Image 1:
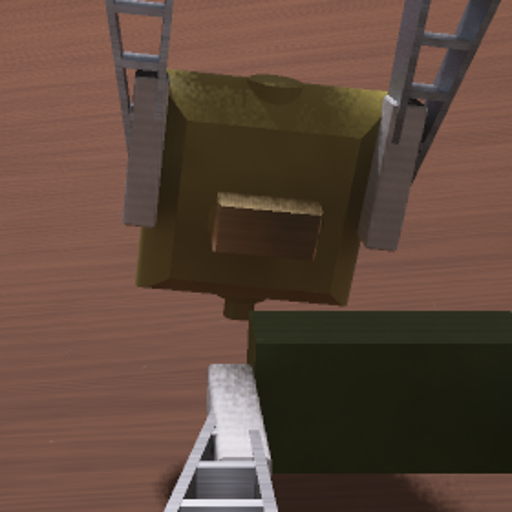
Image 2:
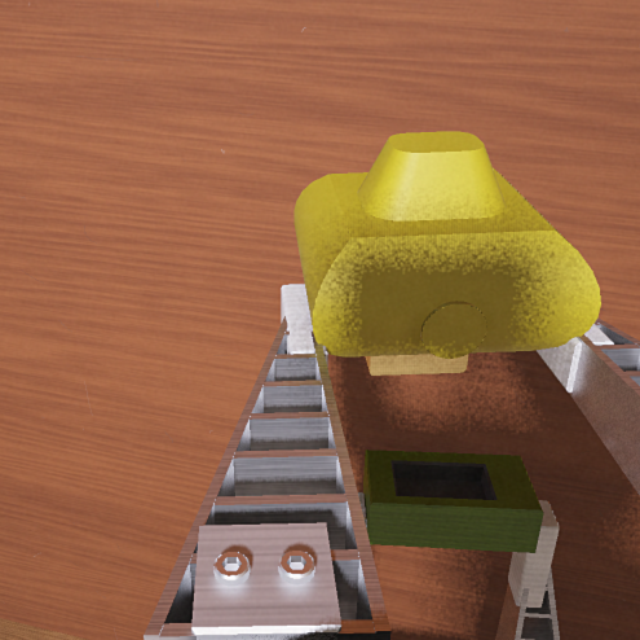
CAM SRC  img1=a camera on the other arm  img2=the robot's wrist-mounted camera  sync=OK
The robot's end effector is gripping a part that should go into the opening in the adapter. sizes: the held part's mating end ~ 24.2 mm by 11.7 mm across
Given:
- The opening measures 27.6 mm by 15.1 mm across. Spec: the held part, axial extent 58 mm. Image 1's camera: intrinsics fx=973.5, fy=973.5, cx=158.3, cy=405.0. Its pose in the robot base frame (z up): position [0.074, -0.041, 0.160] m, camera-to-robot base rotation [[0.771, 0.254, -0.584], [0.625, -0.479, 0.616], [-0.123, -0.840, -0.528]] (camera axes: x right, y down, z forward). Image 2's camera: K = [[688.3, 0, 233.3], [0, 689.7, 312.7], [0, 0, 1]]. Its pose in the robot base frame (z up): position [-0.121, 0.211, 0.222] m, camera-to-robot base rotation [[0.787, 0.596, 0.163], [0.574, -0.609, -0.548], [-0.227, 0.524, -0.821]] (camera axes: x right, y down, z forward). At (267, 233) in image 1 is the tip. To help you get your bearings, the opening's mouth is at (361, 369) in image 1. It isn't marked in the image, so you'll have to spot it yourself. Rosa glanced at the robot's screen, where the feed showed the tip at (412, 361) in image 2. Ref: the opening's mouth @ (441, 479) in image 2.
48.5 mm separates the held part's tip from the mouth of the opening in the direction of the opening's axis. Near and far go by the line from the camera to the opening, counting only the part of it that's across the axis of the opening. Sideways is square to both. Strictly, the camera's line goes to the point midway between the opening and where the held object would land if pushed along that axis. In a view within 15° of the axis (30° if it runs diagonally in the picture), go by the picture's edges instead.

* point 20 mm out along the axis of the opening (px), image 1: (343, 329)
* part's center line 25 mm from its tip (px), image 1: (258, 198)
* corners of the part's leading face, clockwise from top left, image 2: (364, 351), (451, 348), (463, 372), (371, 375)
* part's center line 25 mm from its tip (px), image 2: (421, 276)
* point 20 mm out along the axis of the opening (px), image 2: (448, 425)
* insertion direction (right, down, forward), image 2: [0.04, 0.89, 0.45]
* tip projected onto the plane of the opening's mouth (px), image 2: (399, 505)
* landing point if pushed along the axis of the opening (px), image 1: (293, 310)

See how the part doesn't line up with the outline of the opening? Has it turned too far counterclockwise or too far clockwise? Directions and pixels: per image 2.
counterclockwise

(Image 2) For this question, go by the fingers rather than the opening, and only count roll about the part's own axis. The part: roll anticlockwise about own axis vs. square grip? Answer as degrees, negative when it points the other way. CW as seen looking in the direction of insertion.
0

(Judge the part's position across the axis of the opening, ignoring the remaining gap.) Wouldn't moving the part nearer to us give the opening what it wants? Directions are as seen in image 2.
No

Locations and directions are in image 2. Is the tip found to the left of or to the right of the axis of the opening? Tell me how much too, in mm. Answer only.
11 mm left

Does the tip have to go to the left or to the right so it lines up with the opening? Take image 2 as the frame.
right

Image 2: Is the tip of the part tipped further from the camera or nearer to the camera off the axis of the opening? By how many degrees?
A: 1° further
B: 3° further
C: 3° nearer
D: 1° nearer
B

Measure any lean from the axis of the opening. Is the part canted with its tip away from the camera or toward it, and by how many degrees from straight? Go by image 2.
Tip away from the camera, 3°

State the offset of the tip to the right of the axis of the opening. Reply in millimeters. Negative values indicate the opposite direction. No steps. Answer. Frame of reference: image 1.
-8

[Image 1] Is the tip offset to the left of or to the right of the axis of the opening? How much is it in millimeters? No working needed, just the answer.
8 mm left
